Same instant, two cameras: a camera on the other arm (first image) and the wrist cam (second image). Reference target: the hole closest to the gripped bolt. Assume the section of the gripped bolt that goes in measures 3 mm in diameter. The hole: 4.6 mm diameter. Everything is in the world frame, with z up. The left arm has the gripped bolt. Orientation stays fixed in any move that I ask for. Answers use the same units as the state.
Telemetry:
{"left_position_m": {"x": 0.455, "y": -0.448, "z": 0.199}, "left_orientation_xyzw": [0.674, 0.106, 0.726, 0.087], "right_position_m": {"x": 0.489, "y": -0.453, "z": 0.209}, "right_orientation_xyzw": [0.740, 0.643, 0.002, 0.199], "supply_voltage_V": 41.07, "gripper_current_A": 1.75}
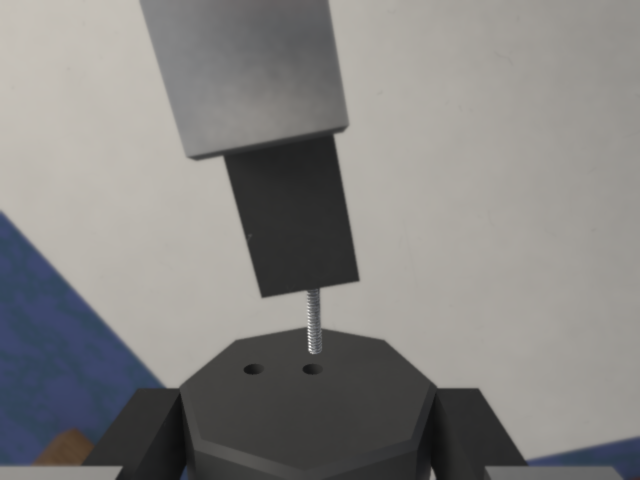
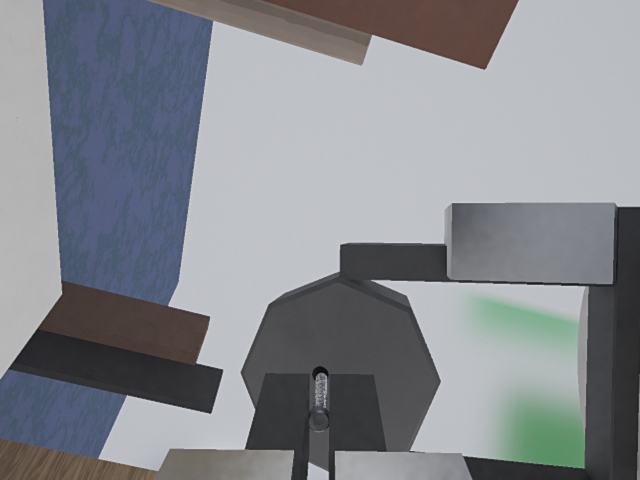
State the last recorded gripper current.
1.75 A
